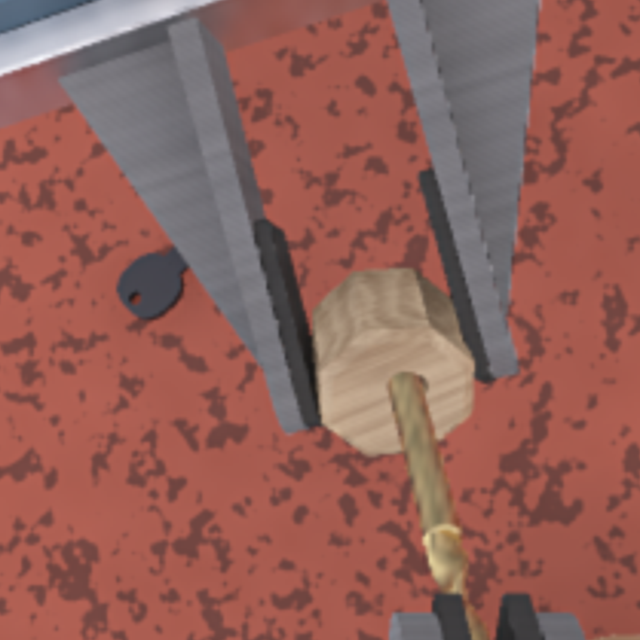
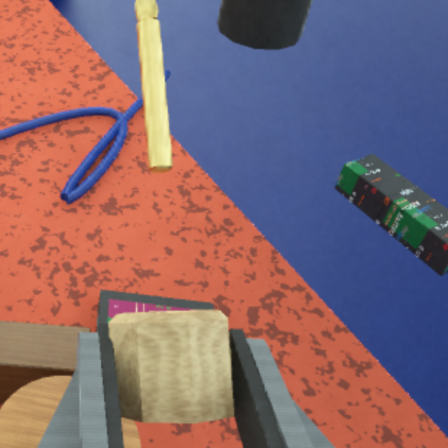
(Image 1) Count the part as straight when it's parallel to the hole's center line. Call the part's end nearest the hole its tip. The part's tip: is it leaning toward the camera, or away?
toward
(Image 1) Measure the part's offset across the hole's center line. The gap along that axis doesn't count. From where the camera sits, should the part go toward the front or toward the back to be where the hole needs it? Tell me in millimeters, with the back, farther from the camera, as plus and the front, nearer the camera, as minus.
+16.2 mm
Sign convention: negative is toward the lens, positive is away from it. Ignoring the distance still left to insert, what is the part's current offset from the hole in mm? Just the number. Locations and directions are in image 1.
-16.2
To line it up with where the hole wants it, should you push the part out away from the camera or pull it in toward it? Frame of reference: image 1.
Push out
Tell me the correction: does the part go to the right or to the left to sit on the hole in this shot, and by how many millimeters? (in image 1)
To the right, 1.0 millimeters
